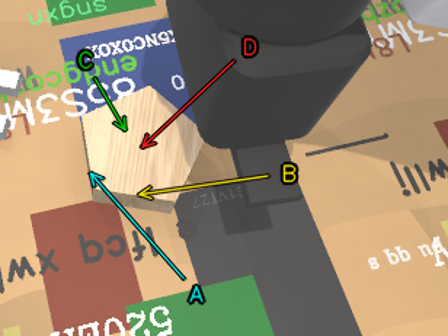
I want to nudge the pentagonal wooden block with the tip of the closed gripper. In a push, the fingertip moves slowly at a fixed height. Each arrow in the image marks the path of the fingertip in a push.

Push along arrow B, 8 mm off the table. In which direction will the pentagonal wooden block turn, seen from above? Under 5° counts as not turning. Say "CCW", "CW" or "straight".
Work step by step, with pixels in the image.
The push goes from (268, 176) to (139, 194).
In the image, it goes mostly left.
The center of mass is at (140, 151).
The push's line passes below the center of mass.
Pushing left, below the center of mass, turns it clockwise.
Answer: CW
